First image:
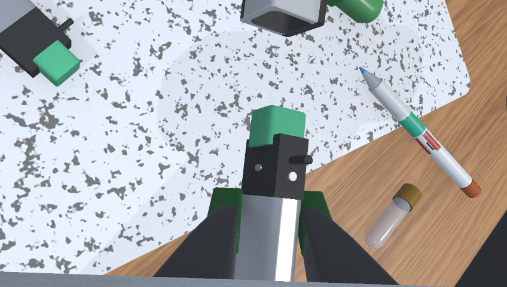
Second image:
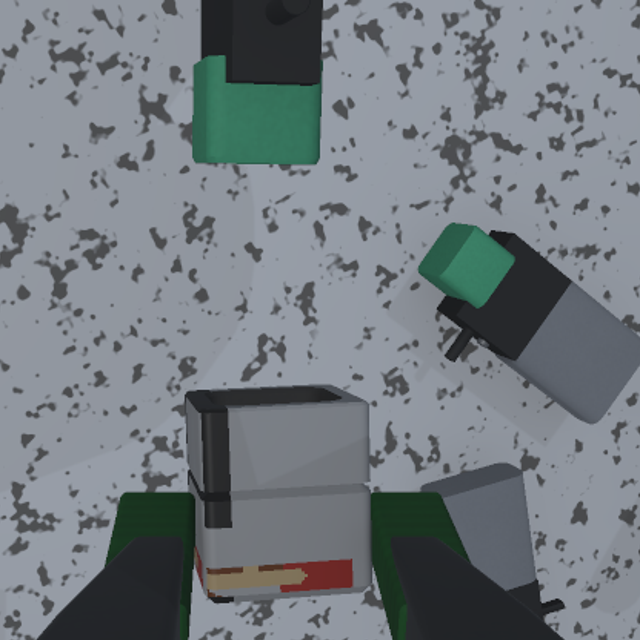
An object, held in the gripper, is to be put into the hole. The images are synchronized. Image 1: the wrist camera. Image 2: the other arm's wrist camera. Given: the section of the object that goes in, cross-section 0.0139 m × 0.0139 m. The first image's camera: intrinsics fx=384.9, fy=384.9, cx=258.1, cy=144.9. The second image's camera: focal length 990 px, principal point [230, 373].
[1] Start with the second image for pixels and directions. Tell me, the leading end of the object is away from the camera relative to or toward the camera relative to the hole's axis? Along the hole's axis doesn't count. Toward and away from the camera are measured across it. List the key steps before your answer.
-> The second image: tip at [253, 163], hole at [271, 395]
The first image: tip at [278, 112], hole at [280, 23]
Let g be the gap along the axis, d the offset away from the second image's camera, and s the offset to the right in the second image
s ≈ -1.3 mm
In the second image it looks 28.7 mm out along the axis: 0.99 g + 0.12 d = 28.7
In the first image it looks 3.2 mm across the axis (right is positive): -0.66 d - 0.75 s = 3.2
Solving: g = 29.4 mm, d = -3.4 mm
Answer: toward
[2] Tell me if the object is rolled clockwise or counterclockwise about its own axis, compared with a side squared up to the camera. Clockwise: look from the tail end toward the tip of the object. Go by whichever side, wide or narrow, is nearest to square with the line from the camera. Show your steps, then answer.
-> Across its tip, its midline runs from [201, 162] to [305, 164]
Square to the camera, that would run from [200, 162] to [307, 164]
So it's rolled about 12° counterclockwise
Answer: counterclockwise
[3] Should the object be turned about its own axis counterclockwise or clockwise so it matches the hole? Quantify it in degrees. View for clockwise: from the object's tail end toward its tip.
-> clockwise, 3°
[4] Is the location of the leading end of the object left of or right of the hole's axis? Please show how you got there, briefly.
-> Tip at [253, 163], hole at [271, 395]
Gap along the axis ≈ 29.3 mm
Pushed straight in, it lands at [260, 399]
Its miss has a component of 10.4 px left
Scale that way ≈ 7.82 px/mm
Offset = 10.4 / 7.82 = 1.3 mm
Answer: left
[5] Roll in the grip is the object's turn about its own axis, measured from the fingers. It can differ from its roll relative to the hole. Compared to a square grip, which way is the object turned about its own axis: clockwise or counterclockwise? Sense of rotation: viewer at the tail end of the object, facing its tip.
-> clockwise
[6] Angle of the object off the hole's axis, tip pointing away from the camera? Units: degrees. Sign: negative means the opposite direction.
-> 6
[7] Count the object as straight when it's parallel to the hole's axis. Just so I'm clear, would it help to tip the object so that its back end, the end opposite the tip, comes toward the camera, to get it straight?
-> No
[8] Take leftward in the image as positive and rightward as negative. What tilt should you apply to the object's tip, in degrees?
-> -3°
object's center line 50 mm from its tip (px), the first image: [262, 271]
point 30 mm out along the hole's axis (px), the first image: [268, 113]
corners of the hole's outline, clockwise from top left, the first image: [249, 21], [274, 10], [313, 24], [286, 34]
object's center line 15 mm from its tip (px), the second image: [256, 36]
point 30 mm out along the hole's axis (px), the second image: [264, 160]
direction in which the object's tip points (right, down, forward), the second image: [-0.02, 0.98, 0.20]
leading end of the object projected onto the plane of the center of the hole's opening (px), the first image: [290, 22]
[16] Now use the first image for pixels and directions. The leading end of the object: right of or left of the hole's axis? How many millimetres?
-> right, 3.2 mm
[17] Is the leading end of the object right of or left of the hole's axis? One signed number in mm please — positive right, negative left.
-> 3.2
